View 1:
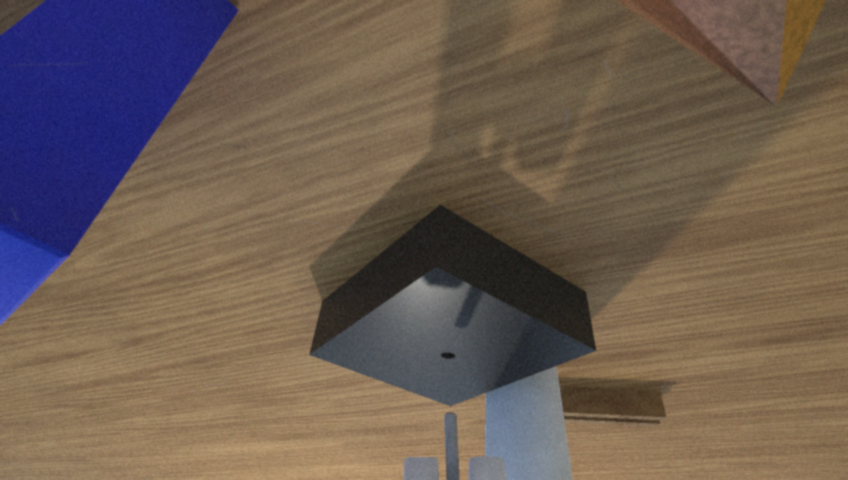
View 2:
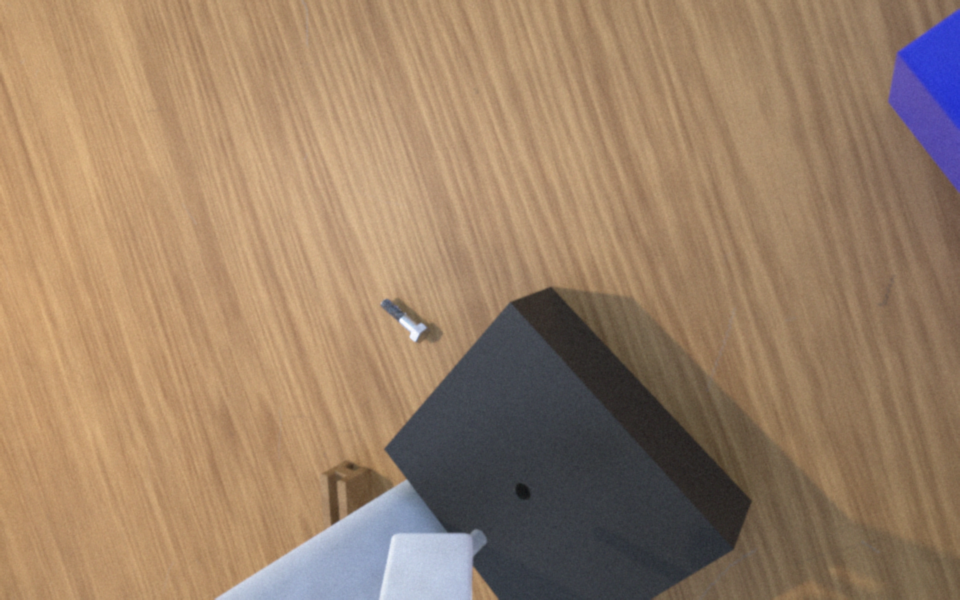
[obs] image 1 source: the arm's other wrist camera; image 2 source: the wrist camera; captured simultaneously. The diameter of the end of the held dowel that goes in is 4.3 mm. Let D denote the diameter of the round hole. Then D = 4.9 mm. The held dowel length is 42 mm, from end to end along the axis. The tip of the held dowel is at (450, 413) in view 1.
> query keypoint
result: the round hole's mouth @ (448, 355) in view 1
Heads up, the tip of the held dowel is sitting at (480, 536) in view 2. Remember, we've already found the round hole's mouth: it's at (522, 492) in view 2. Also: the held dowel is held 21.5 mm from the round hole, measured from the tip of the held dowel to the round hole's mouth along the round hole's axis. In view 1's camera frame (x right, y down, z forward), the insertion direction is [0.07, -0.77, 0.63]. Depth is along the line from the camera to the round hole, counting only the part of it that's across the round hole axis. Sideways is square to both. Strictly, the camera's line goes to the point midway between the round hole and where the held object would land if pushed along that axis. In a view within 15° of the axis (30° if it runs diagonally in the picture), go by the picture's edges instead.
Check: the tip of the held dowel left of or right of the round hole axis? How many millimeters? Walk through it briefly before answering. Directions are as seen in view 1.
Tip at (450, 413), round hole at (448, 355)
Gap along the axis ≈ 21.5 mm
Pushed straight in, it lands at (452, 356)
Its miss has a component of 4.3 px right
Scale that way ≈ 2.69 px/mm
Offset = 4.3 / 2.69 = 1.6 mm
Answer: right, 1.6 mm

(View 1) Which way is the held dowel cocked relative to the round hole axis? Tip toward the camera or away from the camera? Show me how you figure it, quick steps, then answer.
Tip at (450, 413)
10 mm back along its center line: (451, 444)
If it were straight, that would be at (449, 444)
The difference has a component of 0.3 px away from the camera
At about 0.92 px/mm, that's 0.3 / 0.92 = 0.3 mm
Its tail end leans asin(0.3 / 10) = 2° that way, so its tip points toward the camera
Answer: toward

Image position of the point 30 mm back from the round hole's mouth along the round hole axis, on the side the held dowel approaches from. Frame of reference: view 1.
(444, 439)

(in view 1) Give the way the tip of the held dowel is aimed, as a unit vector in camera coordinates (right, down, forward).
[-0.01, -0.79, 0.61]

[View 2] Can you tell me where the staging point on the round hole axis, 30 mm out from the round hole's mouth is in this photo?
(461, 548)

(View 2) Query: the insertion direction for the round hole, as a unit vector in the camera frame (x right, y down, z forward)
[0.54, -0.19, 0.82]

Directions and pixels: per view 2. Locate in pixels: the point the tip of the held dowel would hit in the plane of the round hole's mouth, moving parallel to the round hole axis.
(521, 497)

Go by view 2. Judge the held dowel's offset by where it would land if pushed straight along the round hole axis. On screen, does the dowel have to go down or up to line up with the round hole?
Up

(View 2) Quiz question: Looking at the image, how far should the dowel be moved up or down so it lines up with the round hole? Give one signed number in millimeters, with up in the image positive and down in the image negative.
+0.9 mm
